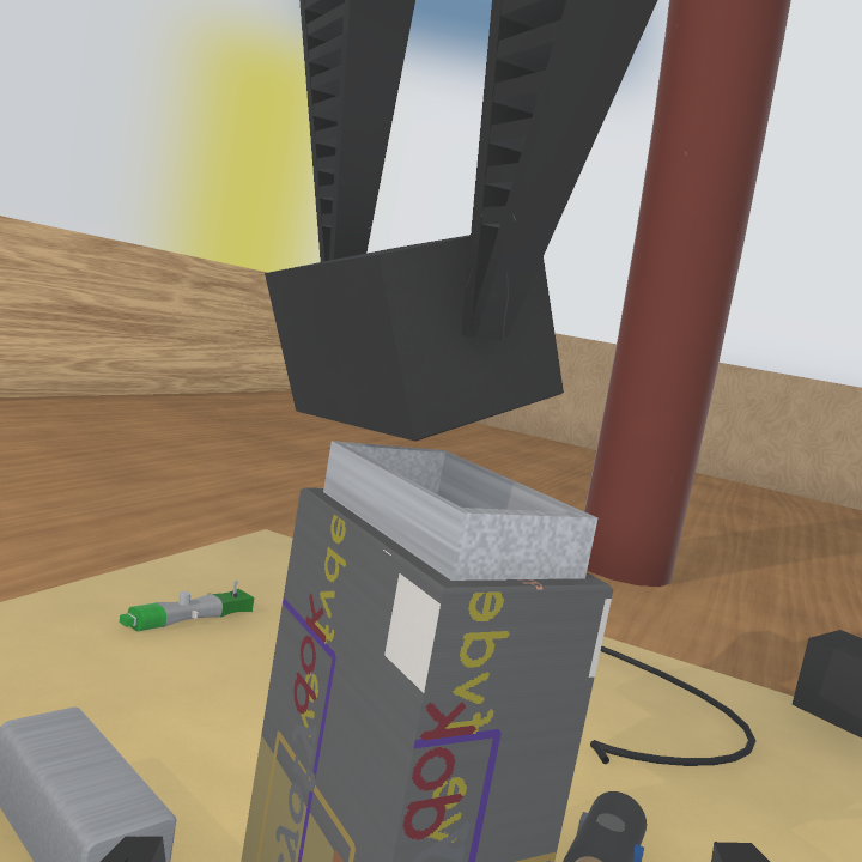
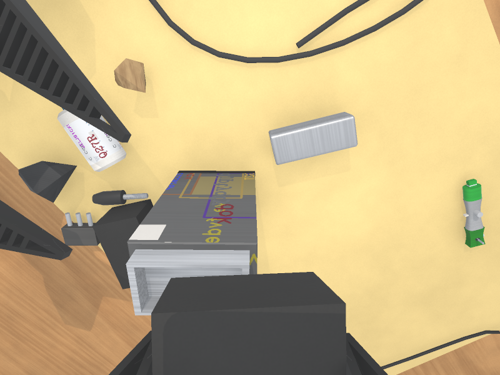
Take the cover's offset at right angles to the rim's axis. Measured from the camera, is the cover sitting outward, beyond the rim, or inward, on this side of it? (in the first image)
Outward
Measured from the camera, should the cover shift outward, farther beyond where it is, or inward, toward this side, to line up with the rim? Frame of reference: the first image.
Inward
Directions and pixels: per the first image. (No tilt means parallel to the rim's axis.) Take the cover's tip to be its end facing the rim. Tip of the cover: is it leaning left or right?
Right.
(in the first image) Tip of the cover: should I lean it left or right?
Left.
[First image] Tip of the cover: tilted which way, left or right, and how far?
20° to the right
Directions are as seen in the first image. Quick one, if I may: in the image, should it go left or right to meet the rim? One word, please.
right
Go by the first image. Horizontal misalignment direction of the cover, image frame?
left
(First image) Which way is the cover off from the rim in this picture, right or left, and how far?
Left, 9 mm
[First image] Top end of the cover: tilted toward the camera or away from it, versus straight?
Toward
